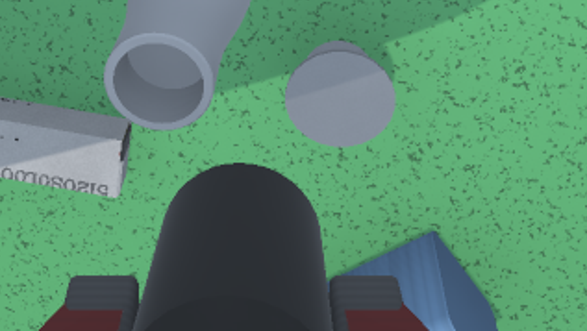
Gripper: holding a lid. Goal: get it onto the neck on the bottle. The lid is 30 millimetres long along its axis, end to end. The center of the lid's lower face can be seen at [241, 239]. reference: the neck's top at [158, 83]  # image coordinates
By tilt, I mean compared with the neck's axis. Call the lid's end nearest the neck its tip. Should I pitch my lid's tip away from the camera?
No.

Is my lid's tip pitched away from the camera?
Yes.

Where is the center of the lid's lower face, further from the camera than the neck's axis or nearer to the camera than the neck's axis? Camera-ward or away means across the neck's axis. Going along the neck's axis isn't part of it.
Further

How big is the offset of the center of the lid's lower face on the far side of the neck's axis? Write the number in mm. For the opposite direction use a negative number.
12.5
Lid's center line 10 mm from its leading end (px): [237, 283]
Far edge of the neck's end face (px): [149, 130]
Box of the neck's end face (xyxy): [103, 34, 213, 131]
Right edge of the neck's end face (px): [213, 96]
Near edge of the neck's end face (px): [167, 35]
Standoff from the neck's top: 11.5 mm
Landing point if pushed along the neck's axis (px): [247, 180]
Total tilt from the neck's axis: 14°
